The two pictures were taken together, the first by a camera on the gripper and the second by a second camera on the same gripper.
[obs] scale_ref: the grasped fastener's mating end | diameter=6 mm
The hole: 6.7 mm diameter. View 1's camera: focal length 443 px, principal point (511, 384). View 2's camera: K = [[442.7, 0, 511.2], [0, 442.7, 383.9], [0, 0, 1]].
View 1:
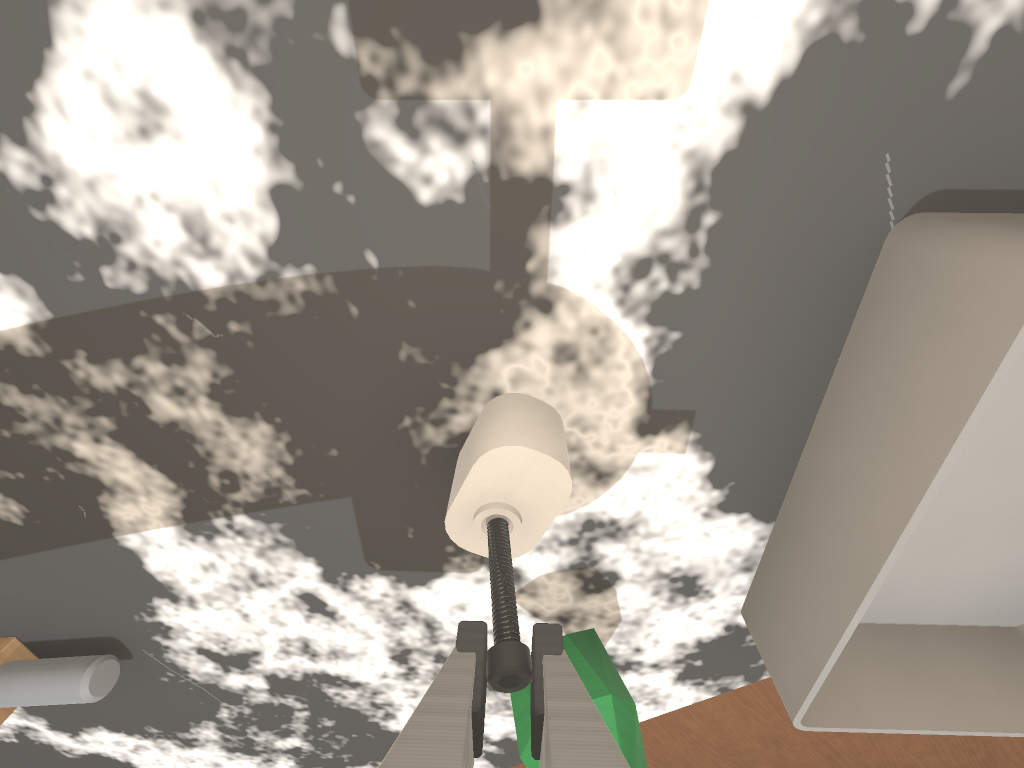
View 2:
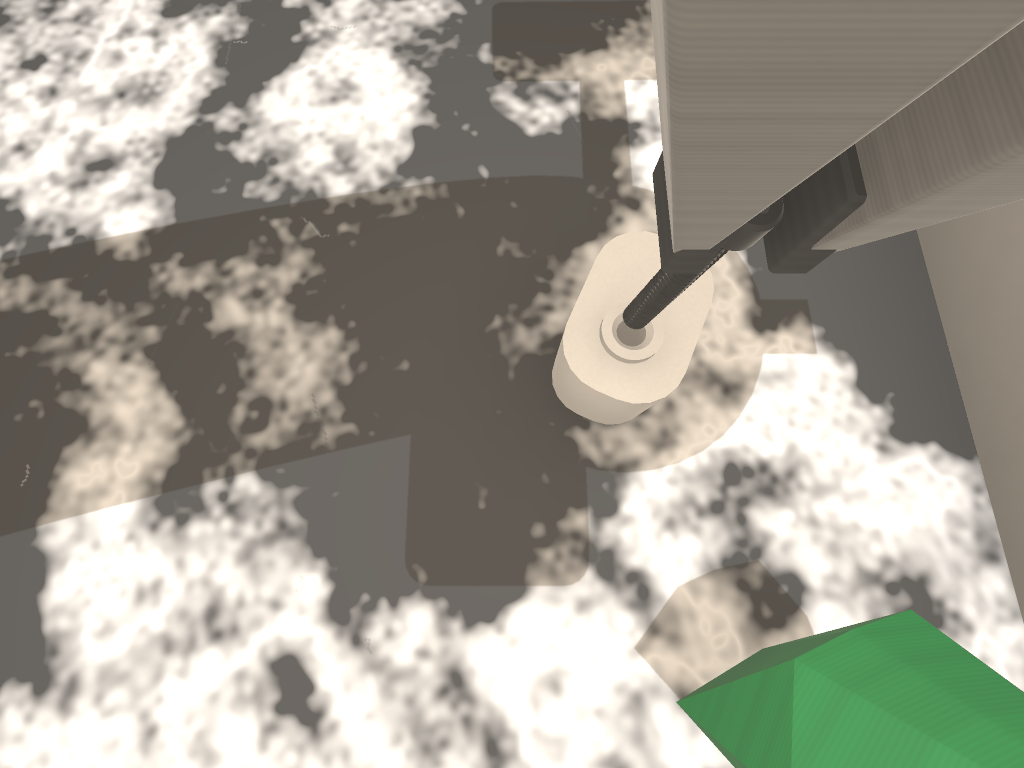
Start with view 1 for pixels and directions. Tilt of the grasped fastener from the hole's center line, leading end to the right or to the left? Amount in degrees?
6 deg left

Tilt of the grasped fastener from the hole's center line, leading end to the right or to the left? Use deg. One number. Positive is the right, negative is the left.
-6

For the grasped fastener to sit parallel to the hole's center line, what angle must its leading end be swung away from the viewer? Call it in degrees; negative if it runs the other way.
0

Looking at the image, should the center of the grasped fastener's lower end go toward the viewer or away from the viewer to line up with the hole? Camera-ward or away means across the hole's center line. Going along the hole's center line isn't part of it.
away

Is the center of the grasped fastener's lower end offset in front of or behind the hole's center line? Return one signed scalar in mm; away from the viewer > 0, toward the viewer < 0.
-2.4
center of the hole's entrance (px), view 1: (497, 526)
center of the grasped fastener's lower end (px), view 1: (497, 524)
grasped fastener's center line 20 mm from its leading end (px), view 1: (502, 587)
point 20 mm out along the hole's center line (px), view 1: (493, 588)
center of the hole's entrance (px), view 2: (632, 330)
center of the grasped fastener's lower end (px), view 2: (634, 317)
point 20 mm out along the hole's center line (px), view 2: (662, 289)
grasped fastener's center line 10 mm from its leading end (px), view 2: (653, 298)
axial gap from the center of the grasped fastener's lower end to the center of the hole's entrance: 1.6 mm
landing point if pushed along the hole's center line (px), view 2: (633, 320)
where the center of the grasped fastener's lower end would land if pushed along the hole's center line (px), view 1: (497, 520)
